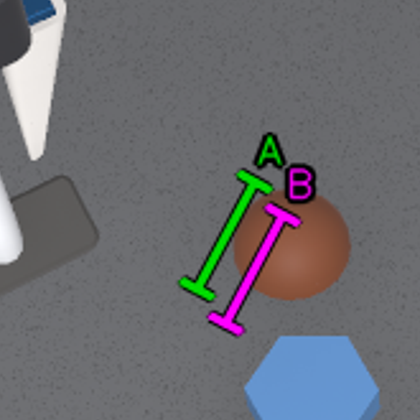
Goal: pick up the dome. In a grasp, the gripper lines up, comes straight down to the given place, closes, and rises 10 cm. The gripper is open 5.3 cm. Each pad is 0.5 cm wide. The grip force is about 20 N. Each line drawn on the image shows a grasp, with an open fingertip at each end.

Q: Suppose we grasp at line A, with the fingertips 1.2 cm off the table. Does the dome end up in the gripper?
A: No.
